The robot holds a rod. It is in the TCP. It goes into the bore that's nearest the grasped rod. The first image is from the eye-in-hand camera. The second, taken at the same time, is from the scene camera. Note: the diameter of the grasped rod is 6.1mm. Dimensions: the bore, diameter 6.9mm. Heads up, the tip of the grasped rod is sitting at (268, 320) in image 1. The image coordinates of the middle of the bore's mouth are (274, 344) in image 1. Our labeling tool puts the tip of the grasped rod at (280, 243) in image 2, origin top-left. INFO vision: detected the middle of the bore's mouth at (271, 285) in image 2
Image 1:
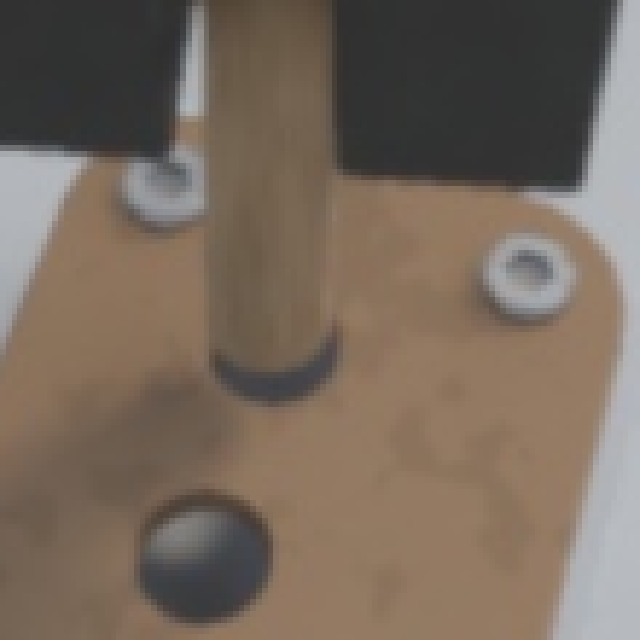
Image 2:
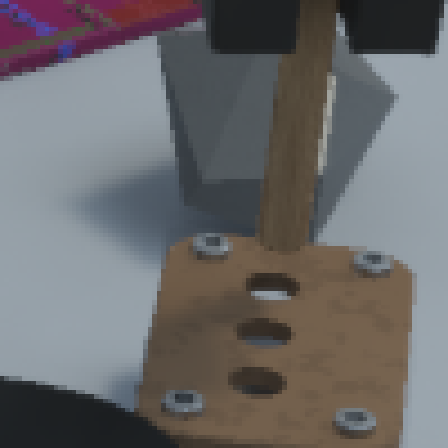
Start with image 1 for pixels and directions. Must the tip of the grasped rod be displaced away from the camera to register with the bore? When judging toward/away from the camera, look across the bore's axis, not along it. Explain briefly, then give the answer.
Image 1: bottom at (268, 320), bore at (274, 344)
Image 2: bottom at (280, 243), bore at (271, 285)
Let g be the gap along the axis, d the offset away from image 1's camera, and s the offset to the right in image 1
s ≈ -0.3 mm
In image 1 it looks 1.1 mm out along the axis: 0.46 g + 0.89 d = 1.1
In image 2 it looks 5.2 mm out along the axis: 0.88 g + 0.45 d + 0.15 s = 5.2
Solving: g = 7.2 mm, d = -2.5 mm
Answer: Yes
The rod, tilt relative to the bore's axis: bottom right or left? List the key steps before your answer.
Bottom at (268, 320)
20 mm back along its center line: (271, 90)
If it were straight, that would be at (259, 100)
The difference has a component of 12.7 px right
At about 23.1 px/mm, that's 12.7 / 23.1 = 0.5 mm
Its top leans asin(0.5 / 20) = 1° that way, so its bottom points left
Answer: Left
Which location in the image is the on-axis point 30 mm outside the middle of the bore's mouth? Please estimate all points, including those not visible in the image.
(261, 17)
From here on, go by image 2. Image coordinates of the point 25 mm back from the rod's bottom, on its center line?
(307, 49)
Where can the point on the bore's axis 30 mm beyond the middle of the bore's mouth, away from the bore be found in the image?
(297, 60)
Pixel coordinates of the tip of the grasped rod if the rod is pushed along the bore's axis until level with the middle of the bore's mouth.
(274, 295)
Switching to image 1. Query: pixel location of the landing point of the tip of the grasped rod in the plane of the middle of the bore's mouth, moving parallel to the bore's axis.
(271, 387)
